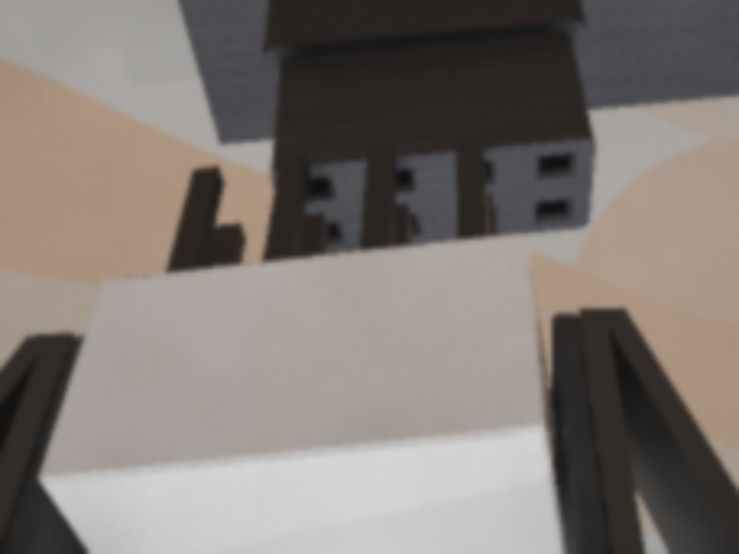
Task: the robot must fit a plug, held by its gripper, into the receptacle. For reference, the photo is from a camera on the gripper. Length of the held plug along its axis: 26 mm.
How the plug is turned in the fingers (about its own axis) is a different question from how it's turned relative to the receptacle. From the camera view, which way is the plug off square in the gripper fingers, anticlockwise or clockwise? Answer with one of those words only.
anticlockwise
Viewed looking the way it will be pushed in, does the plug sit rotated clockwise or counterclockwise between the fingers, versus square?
counterclockwise
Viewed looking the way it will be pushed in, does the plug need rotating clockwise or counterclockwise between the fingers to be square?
clockwise
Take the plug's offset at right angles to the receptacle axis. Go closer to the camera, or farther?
Farther.
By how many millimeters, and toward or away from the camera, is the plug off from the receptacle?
8.4 mm toward the camera.
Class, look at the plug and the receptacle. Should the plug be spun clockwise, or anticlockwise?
clockwise
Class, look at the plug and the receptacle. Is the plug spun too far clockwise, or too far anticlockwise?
anticlockwise
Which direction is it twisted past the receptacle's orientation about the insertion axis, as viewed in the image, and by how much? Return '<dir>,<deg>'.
counterclockwise,6
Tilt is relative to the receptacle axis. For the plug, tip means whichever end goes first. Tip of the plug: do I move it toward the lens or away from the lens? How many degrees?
Toward the lens, 6°
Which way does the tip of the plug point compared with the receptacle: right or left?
Right
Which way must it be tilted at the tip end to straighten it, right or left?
left
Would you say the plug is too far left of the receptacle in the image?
Yes
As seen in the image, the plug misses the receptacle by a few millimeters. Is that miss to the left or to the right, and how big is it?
To the left, 8.7 mm
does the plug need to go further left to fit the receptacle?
no
